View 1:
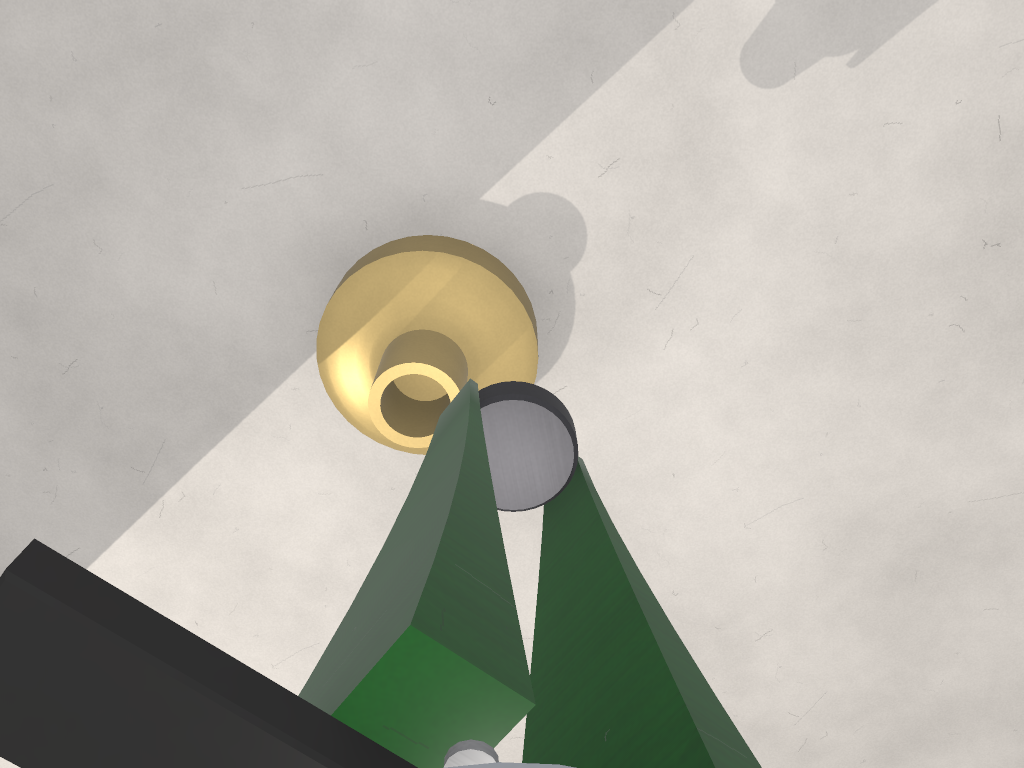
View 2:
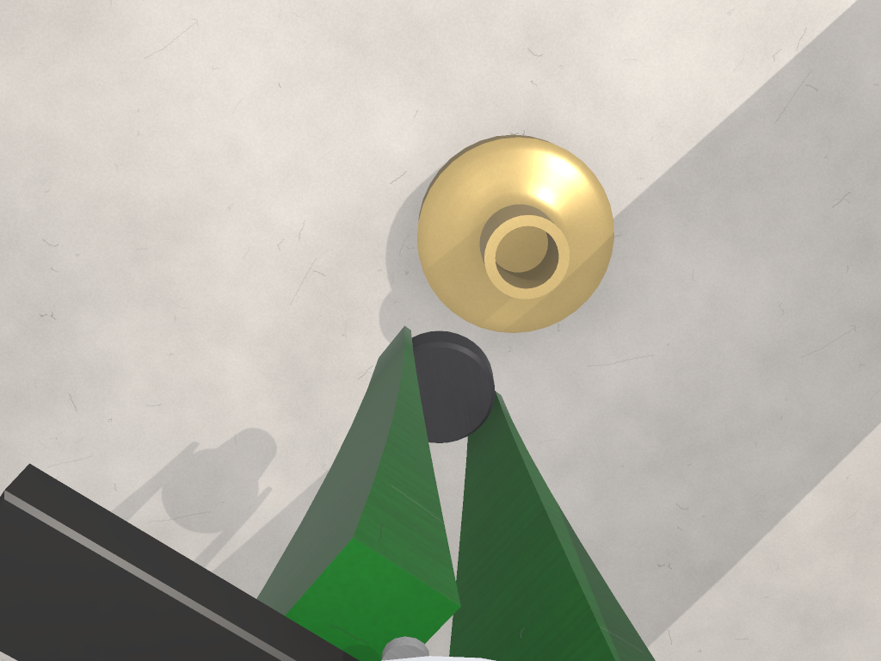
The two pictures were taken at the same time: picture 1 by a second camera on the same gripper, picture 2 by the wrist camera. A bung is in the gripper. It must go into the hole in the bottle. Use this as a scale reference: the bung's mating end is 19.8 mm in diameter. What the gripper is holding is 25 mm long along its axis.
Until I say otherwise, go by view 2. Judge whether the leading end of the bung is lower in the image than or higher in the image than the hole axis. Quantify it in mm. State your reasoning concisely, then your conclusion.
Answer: Leading end at (439, 356), hole at (527, 257)
Gap along the axis ≈ 41.3 mm
Pushed straight in, it lands at (437, 316)
Its miss has a component of 58.3 px toward the bottom of the picture
Scale that way ≈ 3.02 px/mm
Offset = 58.3 / 3.02 = 19.3 mm
Answer: Lower, 19.3 mm
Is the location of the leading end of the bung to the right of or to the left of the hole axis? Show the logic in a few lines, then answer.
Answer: Leading end at (439, 356), hole at (527, 257)
Gap along the axis ≈ 41.3 mm
Pushed straight in, it lands at (437, 316)
Its miss has a component of 88.3 px left
Scale that way ≈ 3.1 px/mm
Offset = 88.3 / 3.1 = 28.5 mm
Answer: Left
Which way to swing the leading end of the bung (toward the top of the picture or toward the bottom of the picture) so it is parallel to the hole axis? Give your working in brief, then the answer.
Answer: Leading end at (439, 356)
20 mm back along its center line: (439, 386)
If it were straight, that would be at (440, 381)
The difference has a component of 5.4 px toward the bottom of the picture
At about 3.72 px/mm, that's 5.4 / 3.72 = 1.5 mm
Its tail end leans asin(1.5 / 20) = 4° that way, so its leading end points toward the top of the picture
Answer: Down
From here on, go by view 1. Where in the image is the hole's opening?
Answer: (415, 406)
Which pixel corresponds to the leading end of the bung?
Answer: (513, 410)
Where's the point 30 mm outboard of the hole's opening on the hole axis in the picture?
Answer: (403, 457)
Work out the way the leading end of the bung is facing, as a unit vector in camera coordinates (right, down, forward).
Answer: [0.00, -0.35, 0.94]
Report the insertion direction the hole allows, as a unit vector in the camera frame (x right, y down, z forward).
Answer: [0.01, -0.42, 0.91]
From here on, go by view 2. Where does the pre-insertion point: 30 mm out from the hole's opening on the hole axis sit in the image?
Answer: (539, 278)
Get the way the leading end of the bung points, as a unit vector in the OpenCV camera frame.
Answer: [0.00, -0.35, 0.94]
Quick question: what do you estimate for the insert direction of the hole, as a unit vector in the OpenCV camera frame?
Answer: [-0.01, -0.28, 0.96]
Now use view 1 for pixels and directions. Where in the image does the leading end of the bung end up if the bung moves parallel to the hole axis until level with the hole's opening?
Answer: (515, 344)
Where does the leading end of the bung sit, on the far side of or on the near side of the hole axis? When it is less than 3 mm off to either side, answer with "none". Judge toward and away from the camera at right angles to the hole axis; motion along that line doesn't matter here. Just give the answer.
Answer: Near side
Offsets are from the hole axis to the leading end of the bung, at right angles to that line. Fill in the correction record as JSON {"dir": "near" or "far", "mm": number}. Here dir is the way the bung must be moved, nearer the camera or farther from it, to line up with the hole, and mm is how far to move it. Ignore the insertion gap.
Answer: {"dir": "far", "mm": 23.3}
